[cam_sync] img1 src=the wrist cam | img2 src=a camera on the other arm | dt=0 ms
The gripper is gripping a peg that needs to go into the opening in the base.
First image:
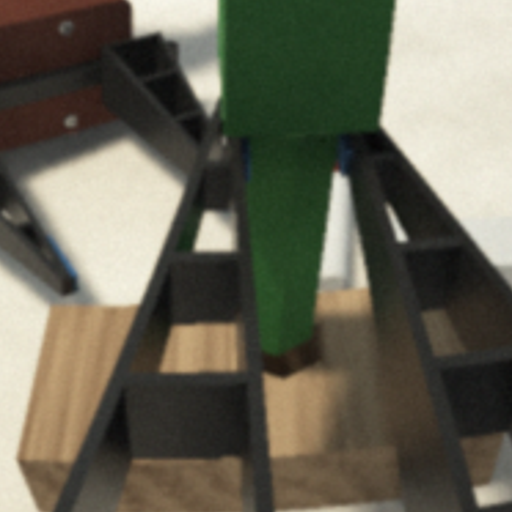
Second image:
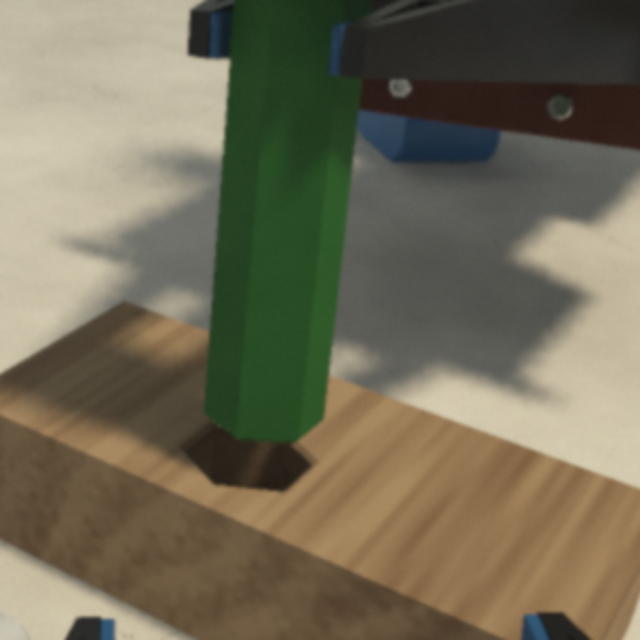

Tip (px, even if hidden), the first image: [273, 326]
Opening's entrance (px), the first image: [281, 345]
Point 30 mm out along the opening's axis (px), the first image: [278, 259]
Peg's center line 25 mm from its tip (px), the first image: [280, 258]
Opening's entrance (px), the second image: [248, 454]
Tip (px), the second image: [263, 422]
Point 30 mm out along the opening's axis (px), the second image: [271, 291]
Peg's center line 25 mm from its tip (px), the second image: [276, 275]
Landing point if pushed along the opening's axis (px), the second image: [257, 458]
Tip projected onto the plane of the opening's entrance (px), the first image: [274, 345]
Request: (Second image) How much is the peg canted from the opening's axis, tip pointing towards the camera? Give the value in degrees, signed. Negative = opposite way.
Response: 6
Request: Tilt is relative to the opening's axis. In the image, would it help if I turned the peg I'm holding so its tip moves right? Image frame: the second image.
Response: No
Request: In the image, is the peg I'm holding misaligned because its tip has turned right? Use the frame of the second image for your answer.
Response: Yes
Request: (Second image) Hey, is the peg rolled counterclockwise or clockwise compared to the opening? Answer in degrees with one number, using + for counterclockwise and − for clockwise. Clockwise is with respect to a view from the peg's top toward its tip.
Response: 1
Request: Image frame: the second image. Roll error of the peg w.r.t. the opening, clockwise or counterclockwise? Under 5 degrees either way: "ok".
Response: ok
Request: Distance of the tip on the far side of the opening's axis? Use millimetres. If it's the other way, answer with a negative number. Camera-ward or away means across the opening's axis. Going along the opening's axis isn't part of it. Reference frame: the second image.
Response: -1
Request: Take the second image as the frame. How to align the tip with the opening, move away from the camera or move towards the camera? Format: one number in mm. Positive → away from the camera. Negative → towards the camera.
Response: 1
